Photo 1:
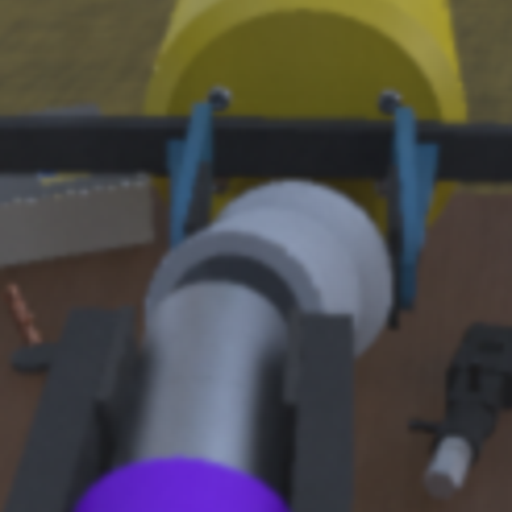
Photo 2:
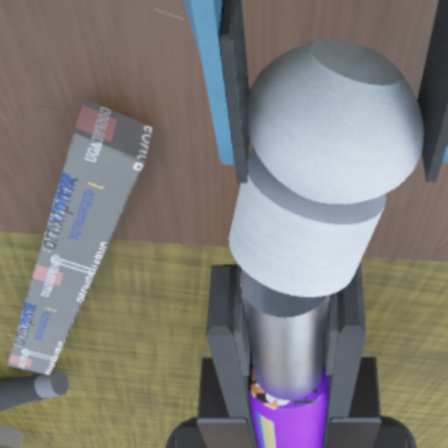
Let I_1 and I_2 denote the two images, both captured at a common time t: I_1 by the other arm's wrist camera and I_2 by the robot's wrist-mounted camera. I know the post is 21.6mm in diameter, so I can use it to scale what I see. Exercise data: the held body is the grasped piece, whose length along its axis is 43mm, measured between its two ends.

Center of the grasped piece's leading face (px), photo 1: (234, 324)
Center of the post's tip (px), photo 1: (217, 347)
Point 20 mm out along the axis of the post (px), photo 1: (226, 285)
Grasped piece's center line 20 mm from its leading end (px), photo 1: (274, 294)
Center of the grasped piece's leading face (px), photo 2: (293, 251)
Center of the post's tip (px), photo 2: (285, 278)
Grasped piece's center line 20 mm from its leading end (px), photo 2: (318, 174)
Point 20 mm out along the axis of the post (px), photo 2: (283, 223)
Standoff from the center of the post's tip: 9.3 mm
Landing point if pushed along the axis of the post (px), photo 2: (293, 274)
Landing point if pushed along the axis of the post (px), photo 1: (230, 354)
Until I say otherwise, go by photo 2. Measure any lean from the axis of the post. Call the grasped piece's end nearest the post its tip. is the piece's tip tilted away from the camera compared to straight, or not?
no
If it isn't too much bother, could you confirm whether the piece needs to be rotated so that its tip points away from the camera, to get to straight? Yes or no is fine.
Yes
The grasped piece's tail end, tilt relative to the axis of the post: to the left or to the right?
Right
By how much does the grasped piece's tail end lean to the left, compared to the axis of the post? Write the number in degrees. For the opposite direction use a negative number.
-15
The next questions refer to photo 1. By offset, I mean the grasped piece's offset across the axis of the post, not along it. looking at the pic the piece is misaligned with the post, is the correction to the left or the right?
to the left
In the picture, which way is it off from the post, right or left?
right
